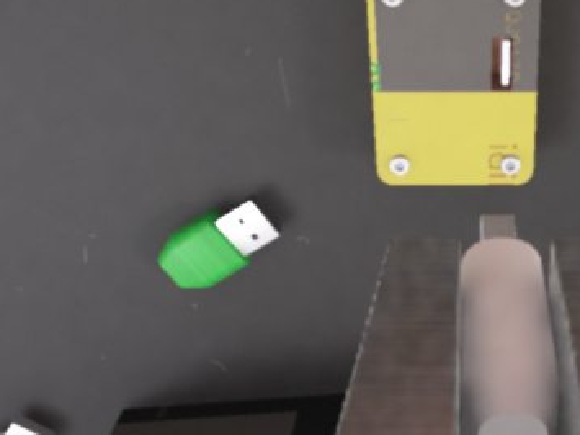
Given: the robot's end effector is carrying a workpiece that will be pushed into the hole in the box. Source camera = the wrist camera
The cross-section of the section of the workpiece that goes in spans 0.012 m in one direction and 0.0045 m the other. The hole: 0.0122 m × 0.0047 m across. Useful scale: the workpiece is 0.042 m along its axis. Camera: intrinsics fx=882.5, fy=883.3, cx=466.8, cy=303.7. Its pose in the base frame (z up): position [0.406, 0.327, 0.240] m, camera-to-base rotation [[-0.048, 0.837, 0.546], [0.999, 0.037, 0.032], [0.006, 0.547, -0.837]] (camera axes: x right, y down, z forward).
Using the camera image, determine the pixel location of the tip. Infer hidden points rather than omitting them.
(496, 252)

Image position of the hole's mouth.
(501, 64)

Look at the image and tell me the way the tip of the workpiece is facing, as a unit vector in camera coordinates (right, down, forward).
[-0.01, -0.55, 0.84]

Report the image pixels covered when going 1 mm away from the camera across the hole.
4.4

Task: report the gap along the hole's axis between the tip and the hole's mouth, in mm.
86.2 mm

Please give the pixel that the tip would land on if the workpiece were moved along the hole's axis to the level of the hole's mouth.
(483, 59)

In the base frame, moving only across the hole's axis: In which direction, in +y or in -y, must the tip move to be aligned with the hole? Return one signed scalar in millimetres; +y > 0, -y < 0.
4.2

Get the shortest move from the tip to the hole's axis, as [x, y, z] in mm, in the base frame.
[0.9, 4.2, 0.0]

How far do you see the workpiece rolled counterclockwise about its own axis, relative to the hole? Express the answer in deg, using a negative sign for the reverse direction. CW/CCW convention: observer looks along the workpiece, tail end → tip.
0

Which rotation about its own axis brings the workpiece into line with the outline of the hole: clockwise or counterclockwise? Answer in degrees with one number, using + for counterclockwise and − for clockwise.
0

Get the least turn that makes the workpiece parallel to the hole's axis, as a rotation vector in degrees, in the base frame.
[0, 0, 0]

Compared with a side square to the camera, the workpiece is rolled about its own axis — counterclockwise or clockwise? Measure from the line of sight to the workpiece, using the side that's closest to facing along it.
clockwise

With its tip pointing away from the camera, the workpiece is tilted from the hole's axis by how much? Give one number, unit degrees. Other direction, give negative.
0

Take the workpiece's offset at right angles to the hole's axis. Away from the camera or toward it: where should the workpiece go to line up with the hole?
Away from it

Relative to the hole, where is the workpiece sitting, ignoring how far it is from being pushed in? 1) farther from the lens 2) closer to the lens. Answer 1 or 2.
2

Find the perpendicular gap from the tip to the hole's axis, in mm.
4.3 mm
